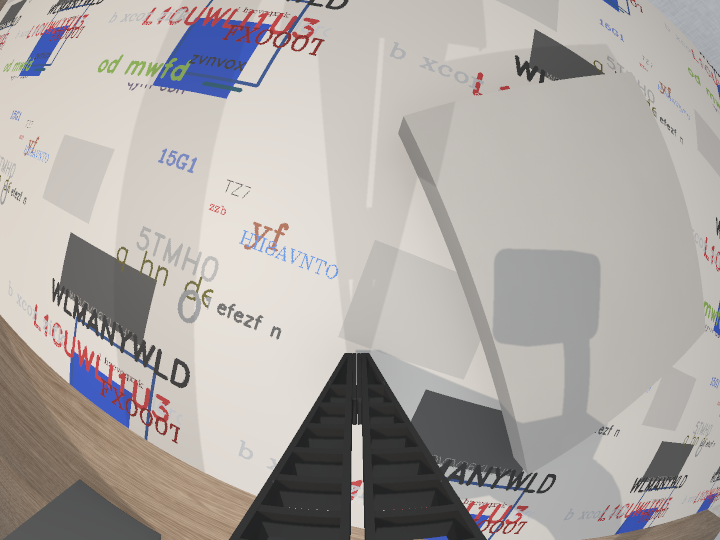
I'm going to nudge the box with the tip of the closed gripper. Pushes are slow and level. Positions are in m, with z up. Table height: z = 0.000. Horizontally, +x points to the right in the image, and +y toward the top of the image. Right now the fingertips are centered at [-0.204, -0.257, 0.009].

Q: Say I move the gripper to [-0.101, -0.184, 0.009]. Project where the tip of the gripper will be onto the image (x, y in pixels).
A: [539, 228]

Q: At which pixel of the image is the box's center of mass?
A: [606, 249]

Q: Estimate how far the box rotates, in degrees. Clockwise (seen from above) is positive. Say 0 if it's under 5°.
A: 13
